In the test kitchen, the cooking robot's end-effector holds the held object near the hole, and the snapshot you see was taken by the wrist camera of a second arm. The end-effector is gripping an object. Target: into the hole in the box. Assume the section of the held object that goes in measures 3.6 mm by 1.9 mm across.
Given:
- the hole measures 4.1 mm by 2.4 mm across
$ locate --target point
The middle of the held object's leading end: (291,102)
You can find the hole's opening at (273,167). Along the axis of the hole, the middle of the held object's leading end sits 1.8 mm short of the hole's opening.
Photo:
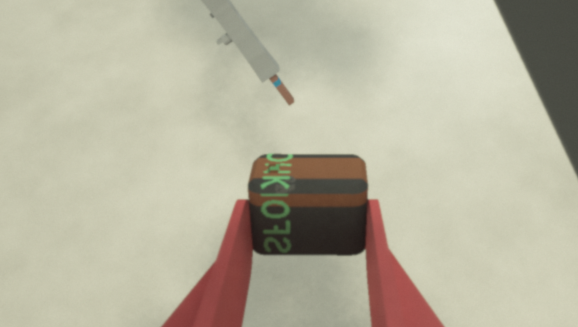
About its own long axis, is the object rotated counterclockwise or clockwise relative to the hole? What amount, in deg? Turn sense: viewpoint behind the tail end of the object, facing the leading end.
Unclear from this view: somewhere between 4° clockwise and 25° counterclockwise. I'd look again from closer, or from another side.

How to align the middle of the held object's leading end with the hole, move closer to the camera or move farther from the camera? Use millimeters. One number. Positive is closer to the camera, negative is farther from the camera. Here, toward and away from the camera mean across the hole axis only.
32

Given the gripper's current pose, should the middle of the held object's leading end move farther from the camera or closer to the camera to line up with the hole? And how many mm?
32 mm closer

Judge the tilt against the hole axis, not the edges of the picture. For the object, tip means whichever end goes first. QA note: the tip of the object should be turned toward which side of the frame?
Left
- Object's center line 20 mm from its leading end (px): (248,43)
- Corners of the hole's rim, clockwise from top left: (269,163), (279,163), (278,172), (267,172)
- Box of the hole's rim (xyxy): [267, 163, 279, 172]
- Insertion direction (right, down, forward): [0.00, 0.88, 0.48]
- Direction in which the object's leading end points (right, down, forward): [0.54, 0.73, 0.41]
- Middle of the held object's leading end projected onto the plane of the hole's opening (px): (291,107)
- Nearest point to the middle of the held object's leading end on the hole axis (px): (273,161)
